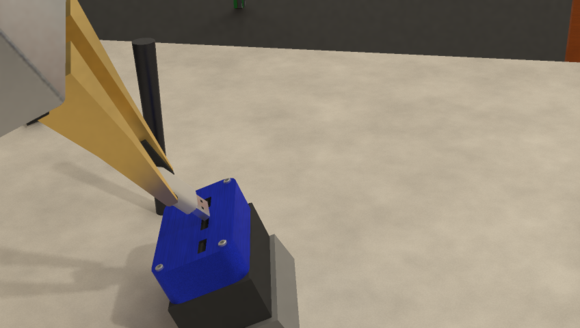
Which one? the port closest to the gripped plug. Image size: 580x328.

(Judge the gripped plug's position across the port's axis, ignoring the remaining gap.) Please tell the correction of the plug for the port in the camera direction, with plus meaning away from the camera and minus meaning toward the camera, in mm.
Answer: -3.9 mm

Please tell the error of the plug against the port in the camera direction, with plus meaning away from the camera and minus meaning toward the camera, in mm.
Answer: +3.9 mm

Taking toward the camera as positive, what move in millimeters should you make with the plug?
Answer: 3.9 mm

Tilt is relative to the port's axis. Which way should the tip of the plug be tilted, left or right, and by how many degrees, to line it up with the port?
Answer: Left, 22 degrees

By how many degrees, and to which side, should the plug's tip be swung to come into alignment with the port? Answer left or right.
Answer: 22 degrees, left

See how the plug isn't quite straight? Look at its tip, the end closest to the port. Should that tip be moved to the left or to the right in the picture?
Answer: Left

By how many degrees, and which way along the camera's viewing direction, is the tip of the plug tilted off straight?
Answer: 14° away from the camera

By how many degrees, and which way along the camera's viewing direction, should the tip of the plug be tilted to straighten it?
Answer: 14° toward the camera

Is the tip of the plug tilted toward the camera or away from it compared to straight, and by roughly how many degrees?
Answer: Away from the camera, 14°

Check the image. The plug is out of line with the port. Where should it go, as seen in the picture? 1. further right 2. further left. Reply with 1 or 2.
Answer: 2
